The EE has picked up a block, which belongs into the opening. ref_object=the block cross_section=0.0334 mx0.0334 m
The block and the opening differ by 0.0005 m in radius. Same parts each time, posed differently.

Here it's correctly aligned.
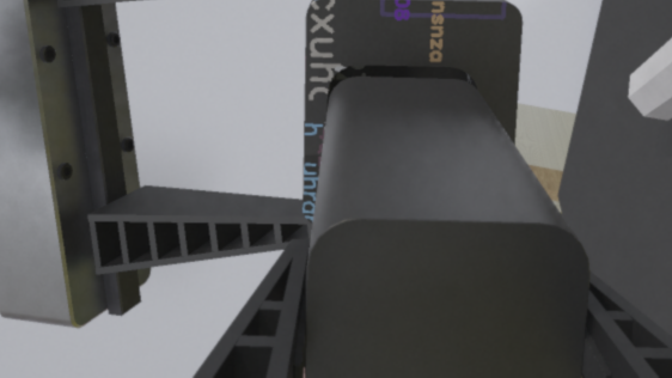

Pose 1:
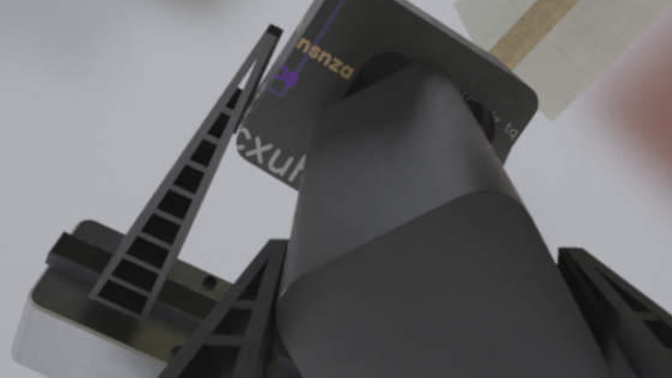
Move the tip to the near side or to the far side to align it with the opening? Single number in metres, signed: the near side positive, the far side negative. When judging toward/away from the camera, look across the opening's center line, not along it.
0.000

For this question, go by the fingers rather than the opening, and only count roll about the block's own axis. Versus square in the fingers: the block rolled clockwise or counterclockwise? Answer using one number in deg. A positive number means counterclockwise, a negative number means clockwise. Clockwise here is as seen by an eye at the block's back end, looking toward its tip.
+29

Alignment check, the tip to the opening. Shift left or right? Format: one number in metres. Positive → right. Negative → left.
0.000

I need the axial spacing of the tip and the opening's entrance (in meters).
0.007 m

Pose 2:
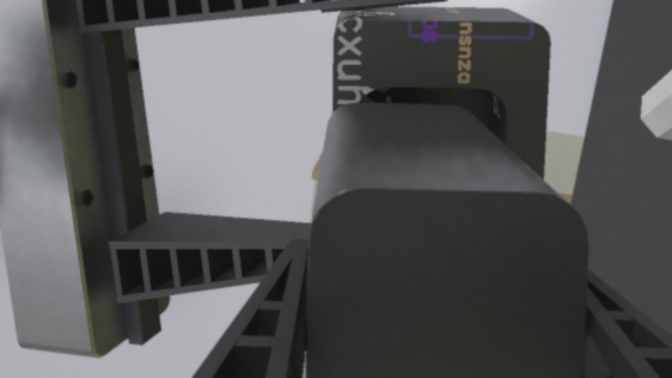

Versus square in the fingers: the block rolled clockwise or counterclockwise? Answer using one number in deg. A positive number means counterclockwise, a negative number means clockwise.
0

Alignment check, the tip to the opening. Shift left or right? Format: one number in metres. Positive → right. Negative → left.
+0.007

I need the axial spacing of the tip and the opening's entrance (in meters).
0.008 m
